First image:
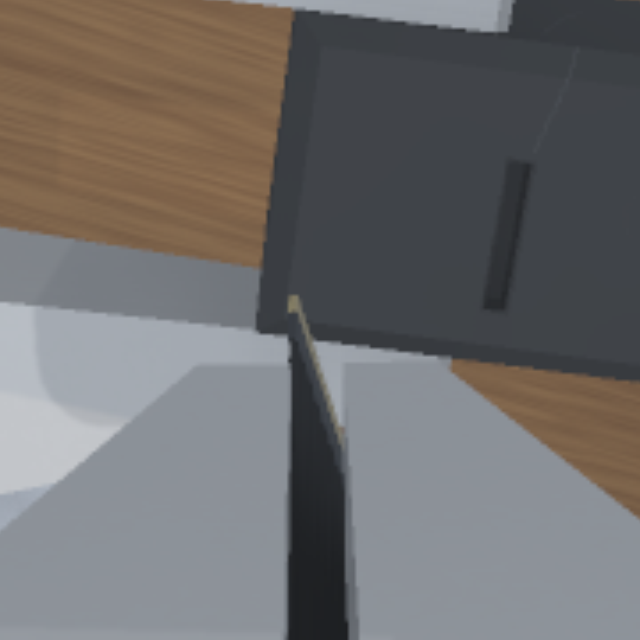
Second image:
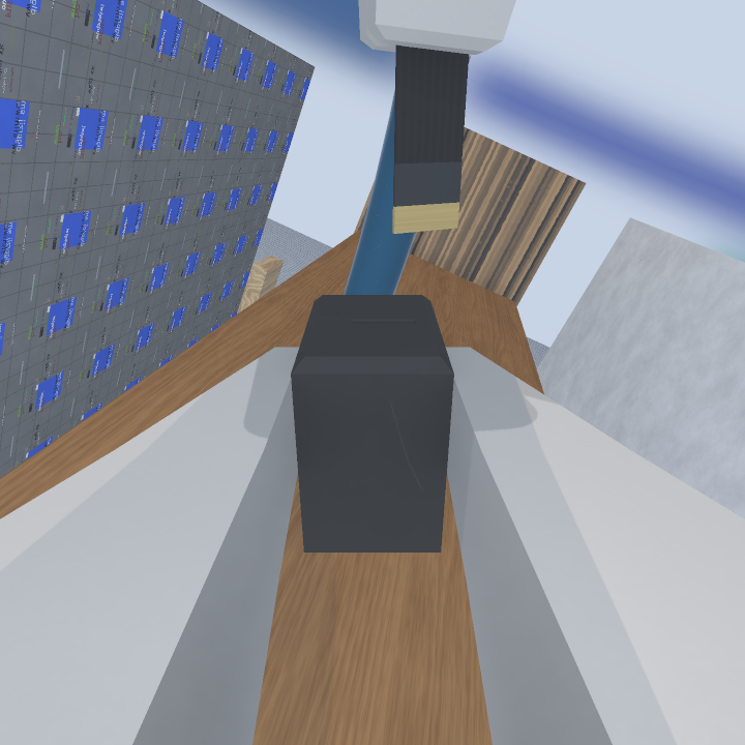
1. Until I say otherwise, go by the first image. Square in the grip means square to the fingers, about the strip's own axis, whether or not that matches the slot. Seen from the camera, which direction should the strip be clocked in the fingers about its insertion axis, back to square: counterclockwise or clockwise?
clockwise

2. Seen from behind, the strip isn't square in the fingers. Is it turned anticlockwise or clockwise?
anticlockwise

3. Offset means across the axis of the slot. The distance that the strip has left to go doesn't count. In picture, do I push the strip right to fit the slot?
Yes

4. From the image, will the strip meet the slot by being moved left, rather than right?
No

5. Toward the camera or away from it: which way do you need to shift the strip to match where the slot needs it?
Toward

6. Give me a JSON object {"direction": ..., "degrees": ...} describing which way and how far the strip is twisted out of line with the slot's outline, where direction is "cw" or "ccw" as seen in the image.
{"direction": "ccw", "degrees": 25}
